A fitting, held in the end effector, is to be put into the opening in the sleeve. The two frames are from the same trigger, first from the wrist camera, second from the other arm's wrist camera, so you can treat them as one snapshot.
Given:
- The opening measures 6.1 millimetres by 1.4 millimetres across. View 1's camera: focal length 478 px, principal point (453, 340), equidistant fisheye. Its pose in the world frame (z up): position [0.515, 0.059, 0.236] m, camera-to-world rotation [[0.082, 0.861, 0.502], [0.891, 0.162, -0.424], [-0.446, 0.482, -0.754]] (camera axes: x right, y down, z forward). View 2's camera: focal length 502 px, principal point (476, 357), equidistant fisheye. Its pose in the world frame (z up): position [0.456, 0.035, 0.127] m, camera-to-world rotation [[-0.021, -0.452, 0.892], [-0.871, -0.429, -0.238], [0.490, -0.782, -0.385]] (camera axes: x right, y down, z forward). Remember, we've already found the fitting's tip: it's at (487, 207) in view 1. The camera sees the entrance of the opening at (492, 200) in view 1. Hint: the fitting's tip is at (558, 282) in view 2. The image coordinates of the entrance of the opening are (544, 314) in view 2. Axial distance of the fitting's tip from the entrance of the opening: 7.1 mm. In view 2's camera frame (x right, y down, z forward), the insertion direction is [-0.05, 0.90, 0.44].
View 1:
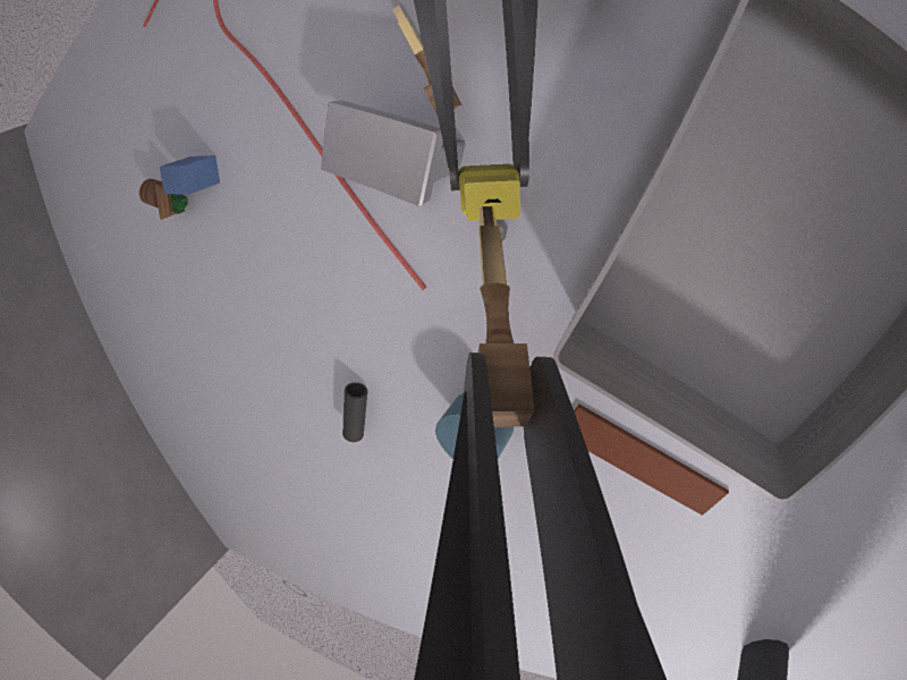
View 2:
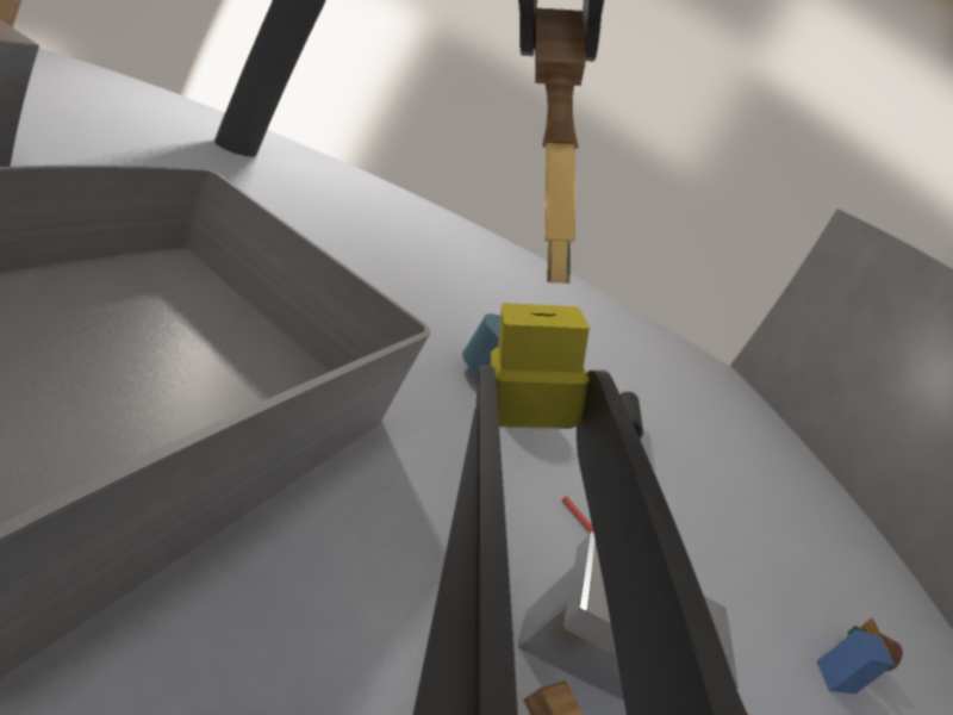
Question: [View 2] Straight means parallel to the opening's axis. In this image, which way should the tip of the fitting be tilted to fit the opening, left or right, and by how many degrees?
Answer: Left, 4.3 degrees

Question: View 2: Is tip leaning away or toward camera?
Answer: toward

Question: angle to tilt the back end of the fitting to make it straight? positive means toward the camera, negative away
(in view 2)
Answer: +27.9°

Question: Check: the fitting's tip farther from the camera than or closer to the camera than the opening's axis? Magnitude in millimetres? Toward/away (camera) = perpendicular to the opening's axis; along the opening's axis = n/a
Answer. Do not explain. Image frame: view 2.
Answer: 0.4 mm farther

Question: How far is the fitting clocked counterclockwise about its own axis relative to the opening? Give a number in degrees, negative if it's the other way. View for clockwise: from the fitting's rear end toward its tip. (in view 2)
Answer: -6.1
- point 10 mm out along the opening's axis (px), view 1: (495, 209)
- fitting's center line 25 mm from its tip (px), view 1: (493, 271)
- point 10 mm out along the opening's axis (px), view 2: (548, 268)
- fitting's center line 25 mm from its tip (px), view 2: (560, 168)
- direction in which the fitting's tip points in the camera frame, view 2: [-0.05, 1.00, -0.04]
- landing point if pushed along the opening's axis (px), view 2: (554, 315)
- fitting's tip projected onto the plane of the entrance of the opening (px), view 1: (485, 201)

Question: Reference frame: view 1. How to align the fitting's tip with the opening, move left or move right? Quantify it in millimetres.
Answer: 2.3 mm right

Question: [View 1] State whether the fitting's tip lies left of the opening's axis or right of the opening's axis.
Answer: left

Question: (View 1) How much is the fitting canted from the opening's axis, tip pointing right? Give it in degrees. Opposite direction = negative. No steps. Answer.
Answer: -1.2

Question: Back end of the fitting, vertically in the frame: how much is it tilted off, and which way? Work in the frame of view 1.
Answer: 28.1°, down

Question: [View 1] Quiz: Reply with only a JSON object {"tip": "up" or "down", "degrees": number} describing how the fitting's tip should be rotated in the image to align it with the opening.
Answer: {"tip": "down", "degrees": 28.1}
